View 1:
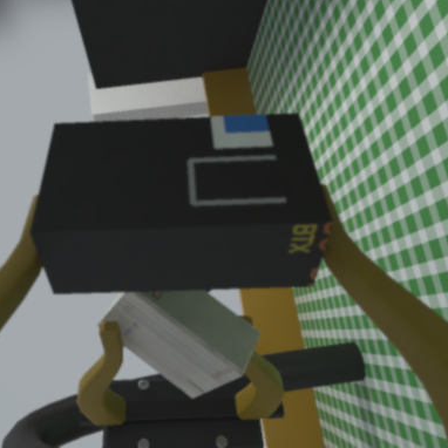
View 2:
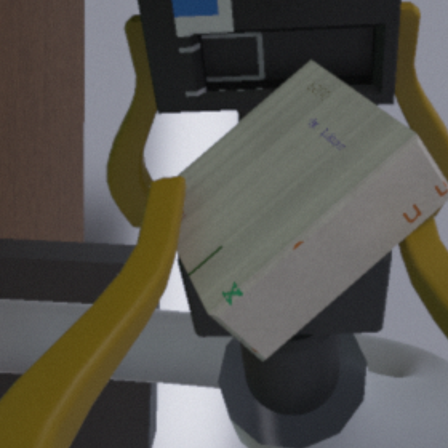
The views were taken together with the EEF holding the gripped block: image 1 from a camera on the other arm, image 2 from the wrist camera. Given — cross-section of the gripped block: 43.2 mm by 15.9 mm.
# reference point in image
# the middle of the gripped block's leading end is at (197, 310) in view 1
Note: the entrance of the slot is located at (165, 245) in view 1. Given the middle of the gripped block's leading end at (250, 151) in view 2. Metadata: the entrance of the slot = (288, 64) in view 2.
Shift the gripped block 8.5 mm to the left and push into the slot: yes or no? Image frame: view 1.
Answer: No. Tilt the gripped block's tail end 23 degrees to the right and 10 degrees nearer to the camera, pivoting on its leading end. Roll it 30 degrees clockwise, as seen from its tail end. Then make that move, and slide it straight in.
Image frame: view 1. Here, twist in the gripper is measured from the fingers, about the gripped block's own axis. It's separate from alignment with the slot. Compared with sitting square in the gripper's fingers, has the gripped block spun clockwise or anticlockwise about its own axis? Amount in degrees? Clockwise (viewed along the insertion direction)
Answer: Anticlockwise, 33 degrees
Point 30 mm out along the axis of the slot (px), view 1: (169, 303)
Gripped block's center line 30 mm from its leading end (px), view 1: (163, 336)
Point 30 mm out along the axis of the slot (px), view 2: (290, 135)
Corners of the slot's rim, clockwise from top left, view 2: (197, 39), (377, 31), (374, 88), (205, 95)
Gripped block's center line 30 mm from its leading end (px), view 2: (312, 223)
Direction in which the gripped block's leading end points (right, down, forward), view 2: [-0.37, -0.40, 0.84]
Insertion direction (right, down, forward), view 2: [0.01, -0.60, 0.80]
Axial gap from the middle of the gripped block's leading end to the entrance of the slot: 35.4 mm
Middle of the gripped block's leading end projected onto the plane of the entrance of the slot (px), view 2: (254, 65)
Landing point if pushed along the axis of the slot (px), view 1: (197, 243)
